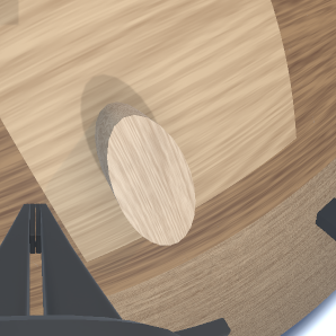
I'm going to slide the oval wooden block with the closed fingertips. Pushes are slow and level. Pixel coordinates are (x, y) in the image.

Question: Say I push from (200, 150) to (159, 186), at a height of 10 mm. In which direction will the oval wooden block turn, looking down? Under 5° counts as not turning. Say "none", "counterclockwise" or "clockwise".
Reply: clockwise
